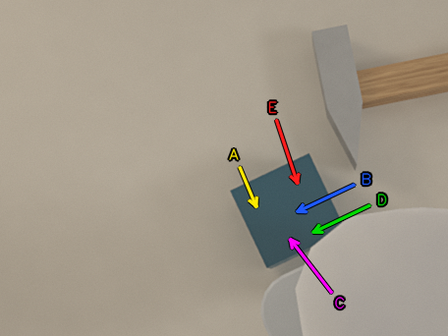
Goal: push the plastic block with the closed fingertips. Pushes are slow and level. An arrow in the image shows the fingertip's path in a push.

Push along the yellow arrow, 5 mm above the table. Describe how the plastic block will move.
It slides, and turns counterclockwise by about 15° (seen from above).
